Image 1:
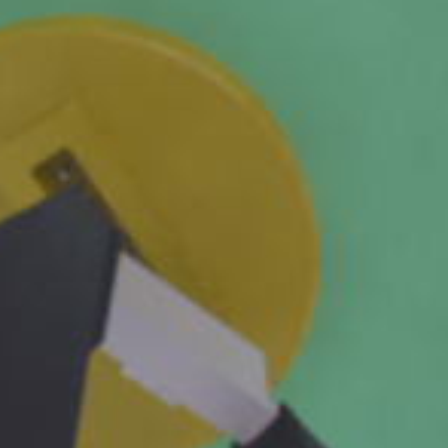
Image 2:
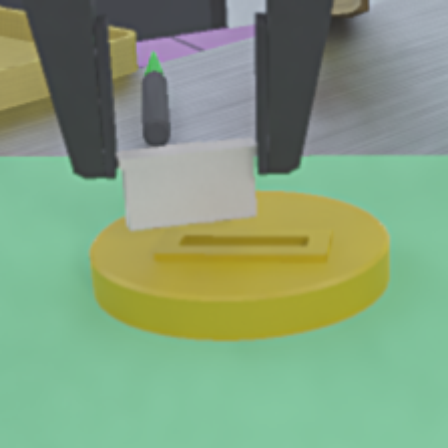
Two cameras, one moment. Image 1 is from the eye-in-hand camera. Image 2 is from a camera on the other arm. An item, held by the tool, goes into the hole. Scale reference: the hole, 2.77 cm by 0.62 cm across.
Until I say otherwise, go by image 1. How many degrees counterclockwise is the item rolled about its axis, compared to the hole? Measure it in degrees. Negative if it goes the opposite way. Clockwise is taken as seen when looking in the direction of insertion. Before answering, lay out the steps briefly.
Across its leading end, its midline runs from (87,251) to (251,367)
Matched to the hole, that would run from (113,228) to (225,387)
So it's rolled about 20° counterclockwise
Answer: 20

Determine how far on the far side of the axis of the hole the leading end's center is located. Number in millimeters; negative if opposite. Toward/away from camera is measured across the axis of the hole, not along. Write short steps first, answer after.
Image 1: leading end at (171,311), hole at (108,244)
Image 2: leading end at (191,219), hole at (244,240)
Let g be the gap along the axis, d the offset away from image 1's camera, and s the offset to the right in image 1
s ≈ 9.4 mm
In image 1 it looks 6.7 mm out along the axis: 0.37 g + 0.92 d - 0.08 s = 6.7
In image 2 it looks 4.9 mm out along the axis: 0.94 g + 0.27 d - 0.23 s = 4.9
Solving: g = 5.9 mm, d = 5.7 mm
Answer: 5.7

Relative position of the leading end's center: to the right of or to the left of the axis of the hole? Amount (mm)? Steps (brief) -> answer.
Leading end at (171,311), hole at (108,244)
Gap along the axis ≈ 5.9 mm
Pushed straight in, it lands at (172,292)
Its miss has a component of 70.0 px right
Scale that way ≈ 7.46 px/mm
Offset = 70.0 / 7.46 = 9.4 mm
Answer: right, 9.4 mm

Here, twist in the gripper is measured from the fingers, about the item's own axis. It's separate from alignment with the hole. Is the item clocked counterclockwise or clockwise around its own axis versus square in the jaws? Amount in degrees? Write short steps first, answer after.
Across its leading end, its midline runs from (87,251) to (251,367)
Square in the fingers, that would run from (99,238) to (239,379)
So it's rolled about 10° counterclockwise
Answer: counterclockwise, 10°
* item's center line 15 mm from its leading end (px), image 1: (168,365)
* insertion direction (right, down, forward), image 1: [0.03, -0.45, 0.89]
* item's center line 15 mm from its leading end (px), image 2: (186,149)
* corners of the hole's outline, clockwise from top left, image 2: (182,235), (310,236), (307,246), (177,245)
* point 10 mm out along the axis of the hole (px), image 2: (241,195)
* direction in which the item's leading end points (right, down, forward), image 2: [0.04, 0.86, 0.51]
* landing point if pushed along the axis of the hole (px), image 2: (193,246)
